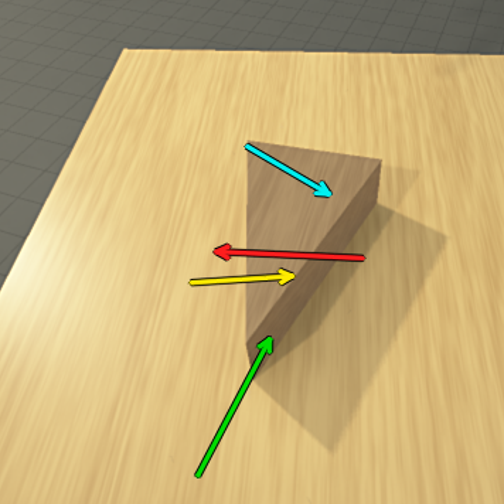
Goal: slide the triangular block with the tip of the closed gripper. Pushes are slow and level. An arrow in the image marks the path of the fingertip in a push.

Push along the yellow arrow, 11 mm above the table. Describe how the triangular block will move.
It slides, and turns counterclockwise by about 20° (seen from above).

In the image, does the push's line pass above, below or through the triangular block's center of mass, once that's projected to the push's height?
Below it

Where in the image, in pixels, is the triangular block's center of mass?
(296, 224)

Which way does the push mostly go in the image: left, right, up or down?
right

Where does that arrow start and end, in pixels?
From (191, 282) to (292, 276)
